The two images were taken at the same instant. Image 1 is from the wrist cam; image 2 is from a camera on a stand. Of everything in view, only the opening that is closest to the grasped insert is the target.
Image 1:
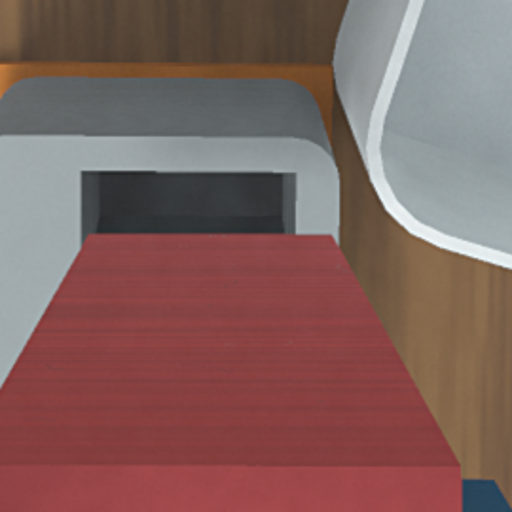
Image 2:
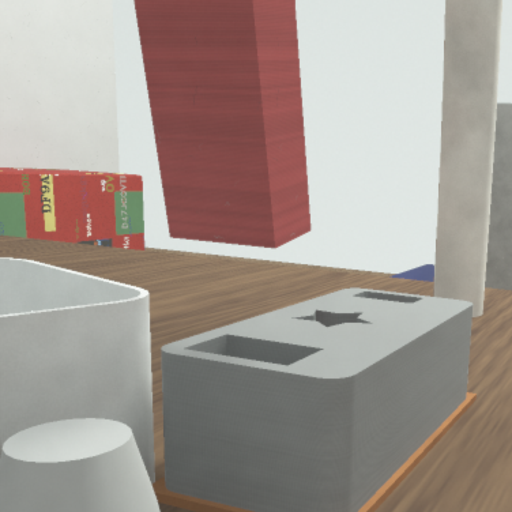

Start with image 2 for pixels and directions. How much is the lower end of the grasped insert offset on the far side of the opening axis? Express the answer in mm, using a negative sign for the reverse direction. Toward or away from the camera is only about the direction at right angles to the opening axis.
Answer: 1.4

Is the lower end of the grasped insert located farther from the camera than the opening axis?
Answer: Yes

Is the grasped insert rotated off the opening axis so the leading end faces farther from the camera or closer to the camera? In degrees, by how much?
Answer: Farther, 9 degrees

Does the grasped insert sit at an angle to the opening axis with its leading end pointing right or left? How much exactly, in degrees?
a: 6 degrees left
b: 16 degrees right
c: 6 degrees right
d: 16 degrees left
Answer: c

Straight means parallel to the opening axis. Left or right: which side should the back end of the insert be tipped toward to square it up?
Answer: Right

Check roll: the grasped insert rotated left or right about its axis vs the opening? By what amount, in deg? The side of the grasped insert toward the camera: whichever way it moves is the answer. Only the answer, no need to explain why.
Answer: 0 degrees
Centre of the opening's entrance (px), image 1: (188, 234)
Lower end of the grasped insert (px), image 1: (210, 306)
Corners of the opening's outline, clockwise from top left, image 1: (80, 170), (296, 172), (294, 297), (80, 295)
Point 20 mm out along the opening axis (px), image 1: (186, 269)
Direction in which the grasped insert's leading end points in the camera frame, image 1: [0.00, 0.05, 1.00]
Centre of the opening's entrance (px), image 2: (254, 348)
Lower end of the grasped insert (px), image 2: (242, 234)
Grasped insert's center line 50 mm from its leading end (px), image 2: (225, 84)
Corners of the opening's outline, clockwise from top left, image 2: (182, 348), (226, 334), (324, 348), (287, 365)
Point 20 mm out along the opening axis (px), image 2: (254, 295)
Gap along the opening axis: 41.8 mm
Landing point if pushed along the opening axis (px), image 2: (242, 347)
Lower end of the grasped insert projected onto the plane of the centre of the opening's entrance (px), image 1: (210, 227)
